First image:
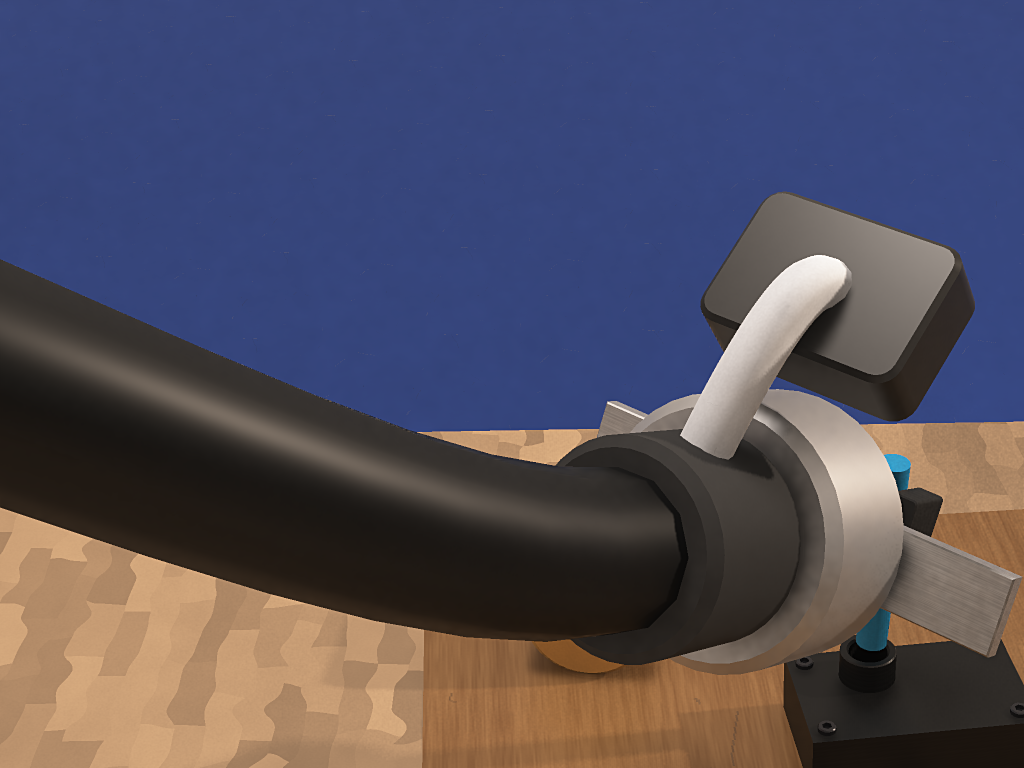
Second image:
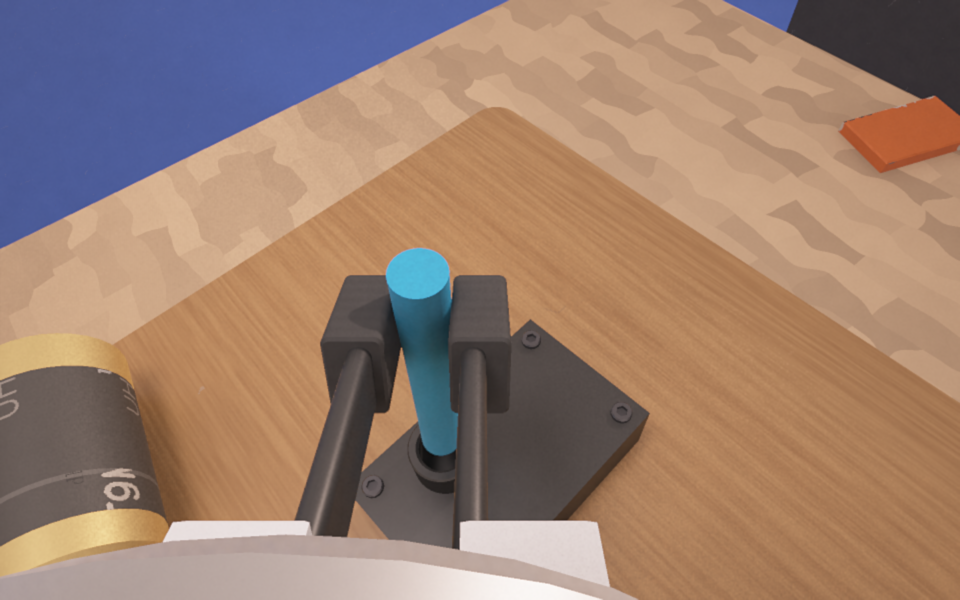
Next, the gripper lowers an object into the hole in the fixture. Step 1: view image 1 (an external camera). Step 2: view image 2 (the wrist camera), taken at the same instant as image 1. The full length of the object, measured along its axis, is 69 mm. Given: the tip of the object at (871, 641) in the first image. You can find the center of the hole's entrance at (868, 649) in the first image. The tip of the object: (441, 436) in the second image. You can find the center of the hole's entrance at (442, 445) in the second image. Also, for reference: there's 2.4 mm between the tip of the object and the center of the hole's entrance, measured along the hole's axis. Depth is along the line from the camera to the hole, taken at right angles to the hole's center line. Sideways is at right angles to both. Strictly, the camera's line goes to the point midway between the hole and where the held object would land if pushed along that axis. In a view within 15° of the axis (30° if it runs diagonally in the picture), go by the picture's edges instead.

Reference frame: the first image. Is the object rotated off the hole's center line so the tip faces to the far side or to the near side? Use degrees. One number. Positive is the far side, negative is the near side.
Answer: 2

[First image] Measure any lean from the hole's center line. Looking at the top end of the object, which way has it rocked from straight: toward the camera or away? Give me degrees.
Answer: Toward the camera, 2°

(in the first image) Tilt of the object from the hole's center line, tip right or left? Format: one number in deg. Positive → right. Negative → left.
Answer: -4

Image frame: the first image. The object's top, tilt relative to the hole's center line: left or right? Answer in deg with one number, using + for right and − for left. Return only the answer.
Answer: 4

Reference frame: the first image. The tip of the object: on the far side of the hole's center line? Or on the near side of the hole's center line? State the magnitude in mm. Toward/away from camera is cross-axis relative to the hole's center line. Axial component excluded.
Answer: Far side, 1.4 mm

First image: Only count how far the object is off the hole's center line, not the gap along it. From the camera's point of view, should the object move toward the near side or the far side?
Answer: Toward the near side.

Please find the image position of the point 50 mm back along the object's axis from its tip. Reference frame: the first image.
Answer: (887, 514)

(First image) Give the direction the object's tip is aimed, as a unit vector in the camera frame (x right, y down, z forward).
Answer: [0.00, 0.85, 0.53]

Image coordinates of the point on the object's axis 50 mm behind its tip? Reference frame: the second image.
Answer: (426, 335)

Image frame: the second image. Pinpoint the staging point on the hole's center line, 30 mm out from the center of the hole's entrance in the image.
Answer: (424, 395)

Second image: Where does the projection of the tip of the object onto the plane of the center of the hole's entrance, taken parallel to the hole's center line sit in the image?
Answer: (442, 439)

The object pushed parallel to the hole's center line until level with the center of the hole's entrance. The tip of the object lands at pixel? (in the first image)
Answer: (871, 647)
